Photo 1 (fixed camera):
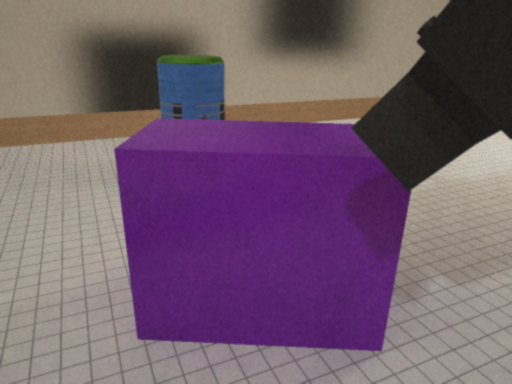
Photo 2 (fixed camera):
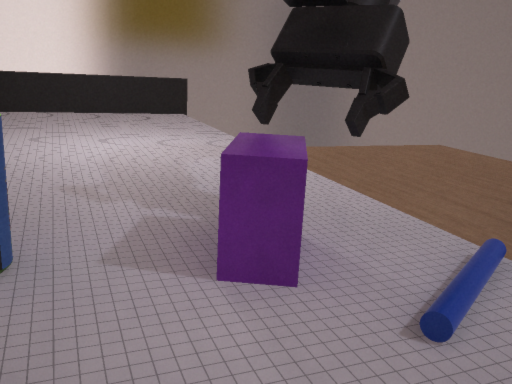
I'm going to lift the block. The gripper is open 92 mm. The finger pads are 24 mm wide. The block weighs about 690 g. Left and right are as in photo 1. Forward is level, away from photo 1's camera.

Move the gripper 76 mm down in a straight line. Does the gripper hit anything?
No.
